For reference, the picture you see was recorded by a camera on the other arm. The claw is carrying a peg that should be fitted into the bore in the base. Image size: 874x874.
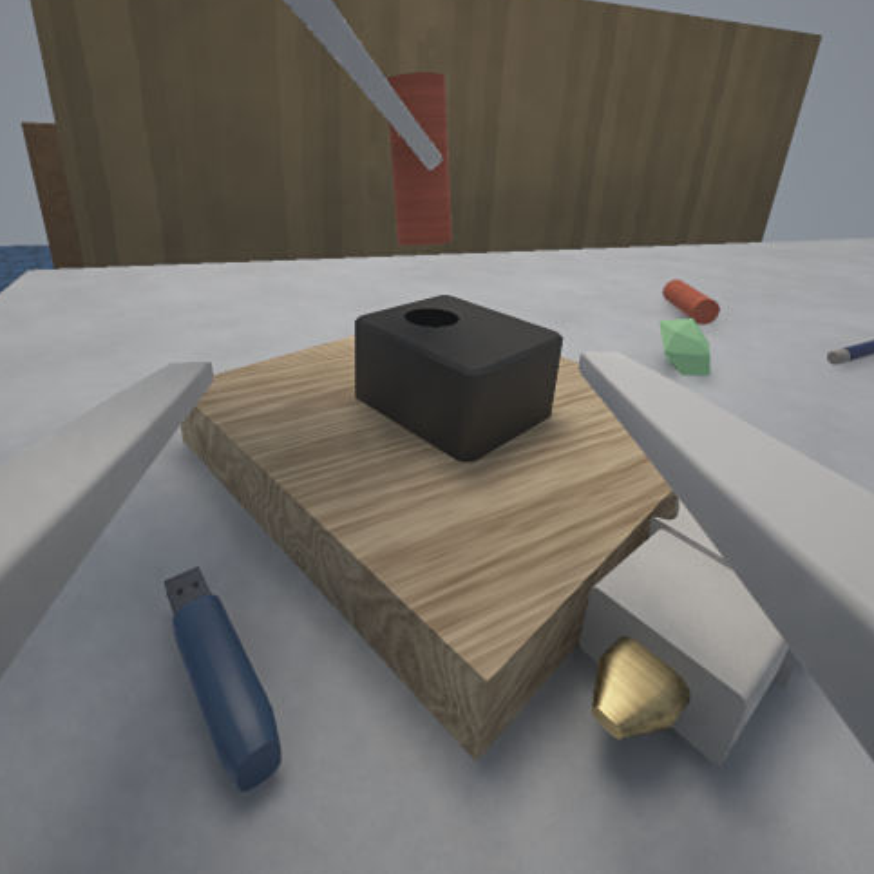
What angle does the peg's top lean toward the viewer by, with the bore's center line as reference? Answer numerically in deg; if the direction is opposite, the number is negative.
-6

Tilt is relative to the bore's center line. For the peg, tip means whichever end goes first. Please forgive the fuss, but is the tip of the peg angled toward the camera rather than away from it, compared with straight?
Yes

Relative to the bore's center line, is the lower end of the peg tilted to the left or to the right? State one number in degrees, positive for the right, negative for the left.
6

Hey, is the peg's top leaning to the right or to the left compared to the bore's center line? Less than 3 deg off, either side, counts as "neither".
left

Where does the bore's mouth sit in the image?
(431, 317)

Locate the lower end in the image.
(424, 241)

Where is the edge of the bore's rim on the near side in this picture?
(431, 327)

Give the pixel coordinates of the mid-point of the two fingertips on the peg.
(435, 162)

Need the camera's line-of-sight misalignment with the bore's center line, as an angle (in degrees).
70 deg

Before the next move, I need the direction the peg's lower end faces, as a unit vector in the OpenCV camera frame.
[0.06, 0.96, 0.29]

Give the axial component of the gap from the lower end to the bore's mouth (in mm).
26 mm

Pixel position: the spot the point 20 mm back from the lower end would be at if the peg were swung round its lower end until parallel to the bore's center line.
(427, 177)

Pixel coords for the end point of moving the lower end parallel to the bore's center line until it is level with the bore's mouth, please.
(421, 318)

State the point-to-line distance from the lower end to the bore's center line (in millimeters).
4 mm
